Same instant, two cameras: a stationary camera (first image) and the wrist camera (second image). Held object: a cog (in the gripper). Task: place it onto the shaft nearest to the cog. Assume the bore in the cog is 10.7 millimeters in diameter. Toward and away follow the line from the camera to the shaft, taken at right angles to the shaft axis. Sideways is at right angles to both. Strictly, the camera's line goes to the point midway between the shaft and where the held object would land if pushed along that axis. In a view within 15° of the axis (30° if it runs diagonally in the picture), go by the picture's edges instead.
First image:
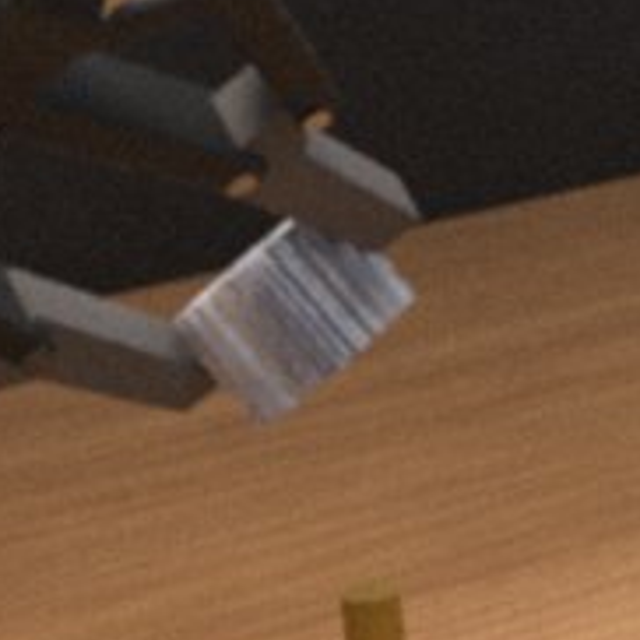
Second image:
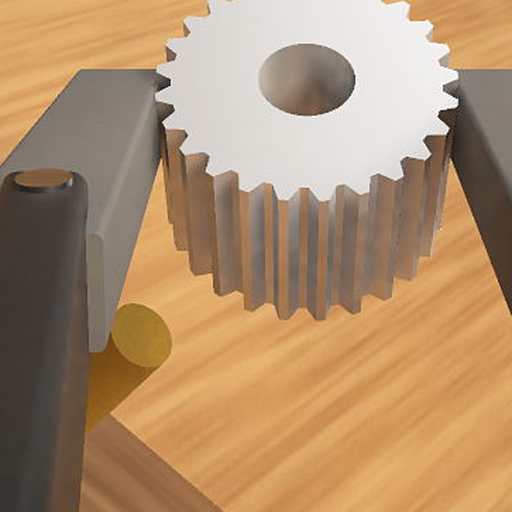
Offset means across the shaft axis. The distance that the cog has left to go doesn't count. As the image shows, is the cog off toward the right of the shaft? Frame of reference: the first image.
No
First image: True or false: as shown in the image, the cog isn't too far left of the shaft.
False
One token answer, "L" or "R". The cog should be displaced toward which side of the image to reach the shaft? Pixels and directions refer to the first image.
R
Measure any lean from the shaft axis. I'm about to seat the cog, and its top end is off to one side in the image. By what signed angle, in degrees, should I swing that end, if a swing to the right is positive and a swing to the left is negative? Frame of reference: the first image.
33.4°
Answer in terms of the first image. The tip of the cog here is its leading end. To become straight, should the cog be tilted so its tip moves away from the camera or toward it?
It should be tilted so its tip moves away from the camera.
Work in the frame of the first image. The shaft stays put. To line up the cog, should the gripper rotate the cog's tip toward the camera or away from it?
Rotate the tip 6.6° away from the camera.
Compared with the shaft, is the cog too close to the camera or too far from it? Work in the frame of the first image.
Too close
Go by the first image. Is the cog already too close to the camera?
Yes
